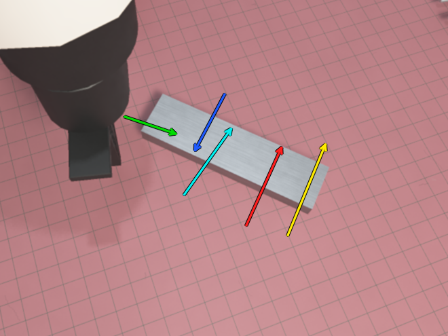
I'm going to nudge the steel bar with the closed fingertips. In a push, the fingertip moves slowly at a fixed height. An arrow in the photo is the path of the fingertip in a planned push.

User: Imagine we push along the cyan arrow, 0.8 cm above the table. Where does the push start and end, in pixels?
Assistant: From [184, 194] to [230, 128]

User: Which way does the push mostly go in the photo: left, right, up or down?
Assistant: up

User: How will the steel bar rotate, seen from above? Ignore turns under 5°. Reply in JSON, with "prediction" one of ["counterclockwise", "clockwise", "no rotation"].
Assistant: {"prediction": "clockwise"}
